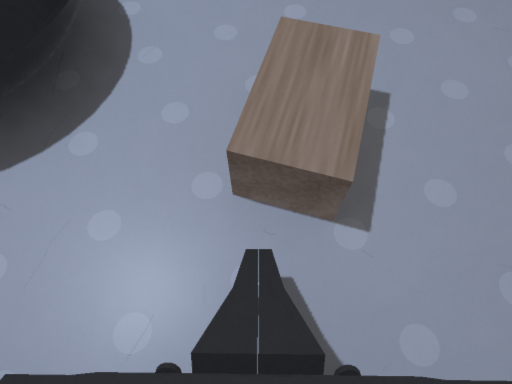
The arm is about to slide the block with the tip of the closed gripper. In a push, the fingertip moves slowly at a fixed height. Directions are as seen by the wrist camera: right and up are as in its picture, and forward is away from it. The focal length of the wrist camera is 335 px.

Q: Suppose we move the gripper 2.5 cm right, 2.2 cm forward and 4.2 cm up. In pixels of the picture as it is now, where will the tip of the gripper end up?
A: (314, 162)

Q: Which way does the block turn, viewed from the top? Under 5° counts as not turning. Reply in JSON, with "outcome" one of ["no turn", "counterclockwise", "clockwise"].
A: {"outcome": "counterclockwise"}
